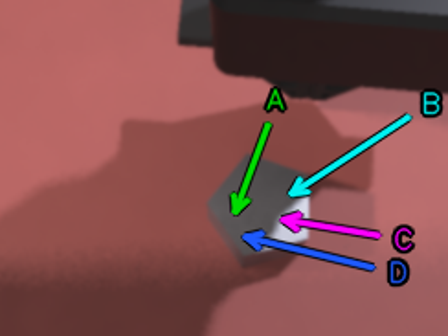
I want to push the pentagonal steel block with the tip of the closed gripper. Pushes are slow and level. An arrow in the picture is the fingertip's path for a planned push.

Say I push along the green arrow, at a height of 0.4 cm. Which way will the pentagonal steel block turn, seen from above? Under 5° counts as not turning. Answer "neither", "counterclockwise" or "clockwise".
counterclockwise
